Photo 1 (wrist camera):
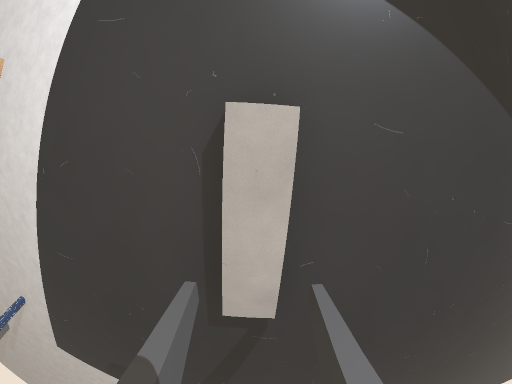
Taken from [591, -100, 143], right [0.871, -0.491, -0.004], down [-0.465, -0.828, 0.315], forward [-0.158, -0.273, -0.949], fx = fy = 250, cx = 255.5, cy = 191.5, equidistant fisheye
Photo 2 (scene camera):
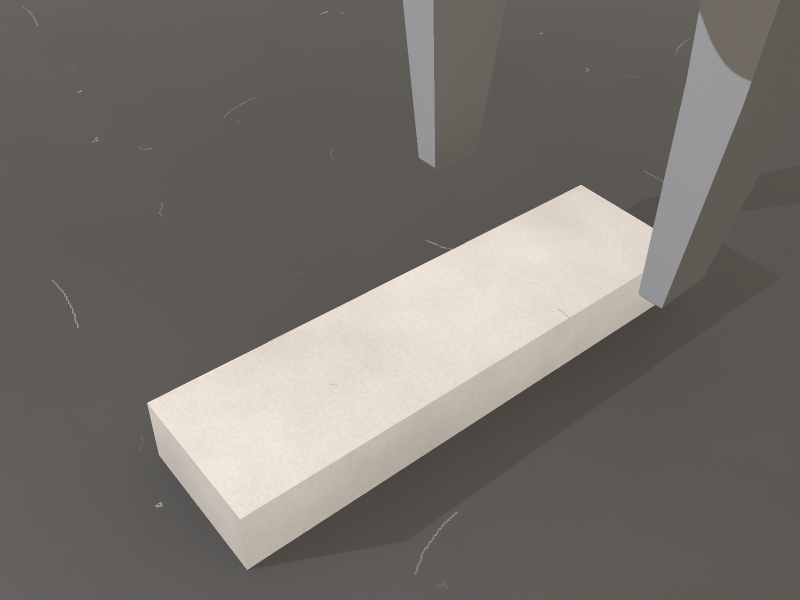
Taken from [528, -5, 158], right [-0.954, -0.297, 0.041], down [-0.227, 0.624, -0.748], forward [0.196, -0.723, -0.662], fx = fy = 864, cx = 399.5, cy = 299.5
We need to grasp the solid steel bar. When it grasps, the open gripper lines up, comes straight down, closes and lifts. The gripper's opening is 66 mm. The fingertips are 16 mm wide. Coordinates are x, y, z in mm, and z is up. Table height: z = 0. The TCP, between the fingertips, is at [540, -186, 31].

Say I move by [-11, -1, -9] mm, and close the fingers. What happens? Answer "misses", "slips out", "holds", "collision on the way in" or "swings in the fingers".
misses
